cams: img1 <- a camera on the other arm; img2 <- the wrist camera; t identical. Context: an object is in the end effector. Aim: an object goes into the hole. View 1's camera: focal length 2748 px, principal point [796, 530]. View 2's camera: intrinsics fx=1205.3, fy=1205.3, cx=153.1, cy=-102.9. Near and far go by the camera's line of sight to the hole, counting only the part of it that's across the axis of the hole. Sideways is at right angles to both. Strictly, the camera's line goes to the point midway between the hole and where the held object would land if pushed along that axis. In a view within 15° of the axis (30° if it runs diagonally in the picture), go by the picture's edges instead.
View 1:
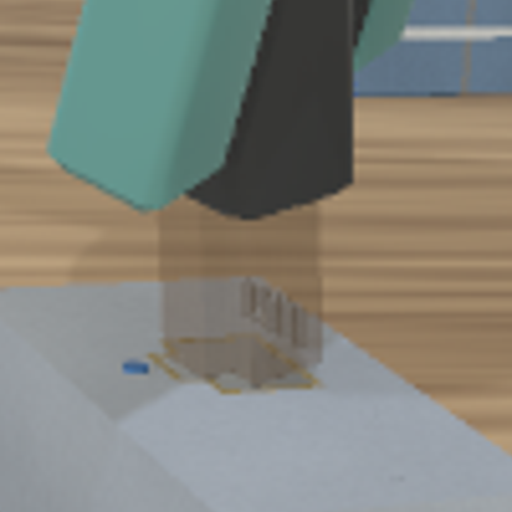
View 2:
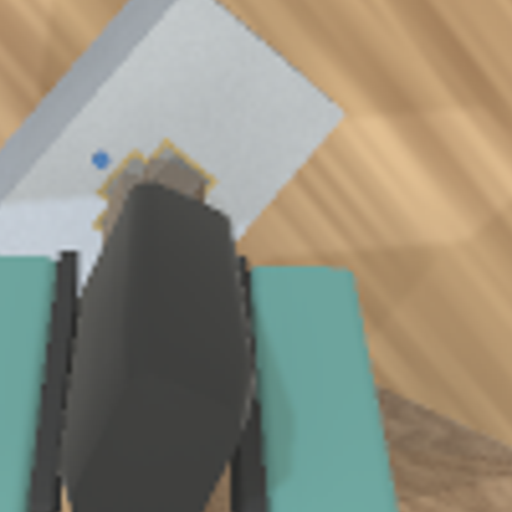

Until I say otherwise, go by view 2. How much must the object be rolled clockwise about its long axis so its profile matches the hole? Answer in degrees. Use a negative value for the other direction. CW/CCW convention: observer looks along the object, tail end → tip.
16

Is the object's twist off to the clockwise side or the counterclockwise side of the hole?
counterclockwise

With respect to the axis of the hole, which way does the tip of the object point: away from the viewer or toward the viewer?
Away

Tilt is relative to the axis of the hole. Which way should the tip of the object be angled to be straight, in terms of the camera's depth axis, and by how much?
Toward the camera, 4°

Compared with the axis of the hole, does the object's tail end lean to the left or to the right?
Left

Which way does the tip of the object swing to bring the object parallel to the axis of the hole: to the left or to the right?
Left
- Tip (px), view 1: [242, 350]
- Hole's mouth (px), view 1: [240, 363]
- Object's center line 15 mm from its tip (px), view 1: [236, 174]
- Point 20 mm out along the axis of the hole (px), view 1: [253, 115]
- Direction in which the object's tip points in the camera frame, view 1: [-0.07, 0.86, 0.50]
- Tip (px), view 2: [156, 207]
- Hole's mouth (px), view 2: [155, 202]
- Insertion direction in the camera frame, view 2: [-0.17, -0.13, 0.98]
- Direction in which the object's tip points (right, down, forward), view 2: [0.00, -0.13, 0.99]
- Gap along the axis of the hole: 1 mm
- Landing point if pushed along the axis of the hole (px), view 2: [155, 203]
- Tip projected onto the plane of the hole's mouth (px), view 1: [241, 363]
